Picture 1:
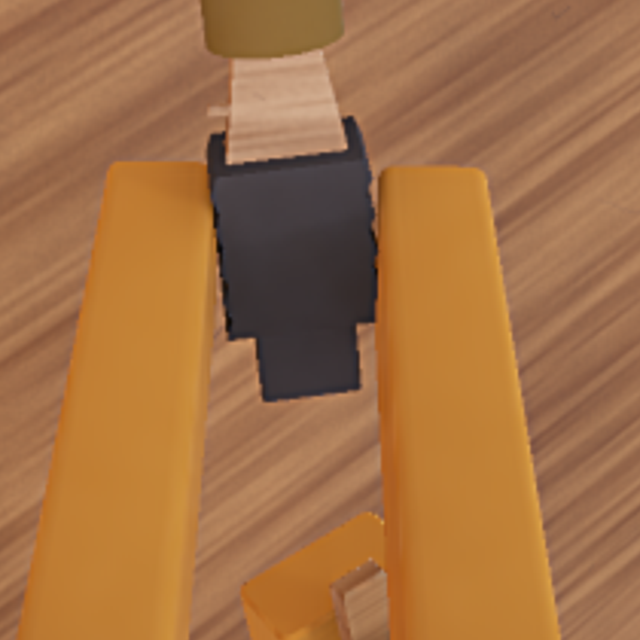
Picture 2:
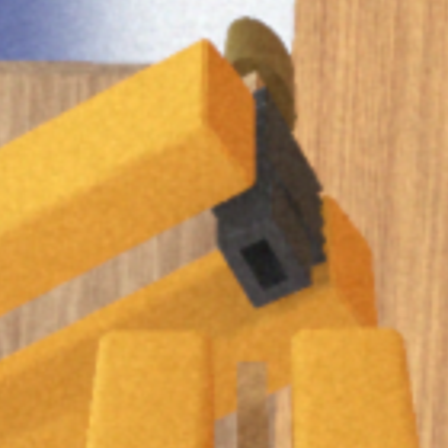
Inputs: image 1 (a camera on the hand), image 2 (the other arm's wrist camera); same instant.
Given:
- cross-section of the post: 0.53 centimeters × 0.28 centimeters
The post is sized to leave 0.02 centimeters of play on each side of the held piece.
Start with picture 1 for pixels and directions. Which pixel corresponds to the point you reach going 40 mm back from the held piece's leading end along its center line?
(271, 7)
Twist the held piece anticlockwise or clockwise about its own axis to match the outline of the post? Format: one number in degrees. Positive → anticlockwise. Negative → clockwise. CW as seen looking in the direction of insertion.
26.2
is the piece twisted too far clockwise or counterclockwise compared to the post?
clockwise
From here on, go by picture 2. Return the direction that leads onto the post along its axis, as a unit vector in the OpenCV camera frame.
[0.00, 0.34, -0.94]
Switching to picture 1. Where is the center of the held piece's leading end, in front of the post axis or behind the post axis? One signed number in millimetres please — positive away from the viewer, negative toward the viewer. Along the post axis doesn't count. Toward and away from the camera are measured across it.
1
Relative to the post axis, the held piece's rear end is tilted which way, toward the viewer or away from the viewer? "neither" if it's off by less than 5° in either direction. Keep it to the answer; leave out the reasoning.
neither
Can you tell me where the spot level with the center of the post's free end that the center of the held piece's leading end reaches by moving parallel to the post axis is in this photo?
(350, 568)
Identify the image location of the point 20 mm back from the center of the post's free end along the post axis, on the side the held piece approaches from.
(325, 424)
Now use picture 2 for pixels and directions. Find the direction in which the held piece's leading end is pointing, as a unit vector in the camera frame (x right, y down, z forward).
[0.00, 0.43, -0.90]
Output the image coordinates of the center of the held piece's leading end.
(264, 264)
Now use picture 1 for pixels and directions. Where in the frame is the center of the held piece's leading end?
(309, 375)
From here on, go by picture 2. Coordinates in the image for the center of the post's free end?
(252, 384)
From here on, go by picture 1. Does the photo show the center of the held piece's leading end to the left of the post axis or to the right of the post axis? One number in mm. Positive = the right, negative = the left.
-1
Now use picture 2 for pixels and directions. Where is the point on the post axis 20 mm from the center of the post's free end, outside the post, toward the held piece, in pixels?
(251, 287)
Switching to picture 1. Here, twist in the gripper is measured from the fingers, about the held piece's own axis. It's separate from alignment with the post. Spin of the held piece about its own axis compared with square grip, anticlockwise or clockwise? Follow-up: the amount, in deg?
Anticlockwise, 5.9°
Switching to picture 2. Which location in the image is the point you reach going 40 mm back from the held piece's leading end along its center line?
(260, 88)
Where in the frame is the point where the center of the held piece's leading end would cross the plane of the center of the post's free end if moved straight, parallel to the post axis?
(267, 383)
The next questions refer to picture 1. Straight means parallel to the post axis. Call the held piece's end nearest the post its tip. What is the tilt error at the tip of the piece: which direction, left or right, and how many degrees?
Left, 5.2°
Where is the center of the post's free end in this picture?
(357, 576)
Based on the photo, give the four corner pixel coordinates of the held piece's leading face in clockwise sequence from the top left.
(256, 359), (353, 347), (362, 392), (262, 405)
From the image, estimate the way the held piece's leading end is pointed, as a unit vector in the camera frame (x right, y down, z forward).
[0.09, 0.92, 0.38]
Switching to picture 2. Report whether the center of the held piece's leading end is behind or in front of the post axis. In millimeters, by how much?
0 mm
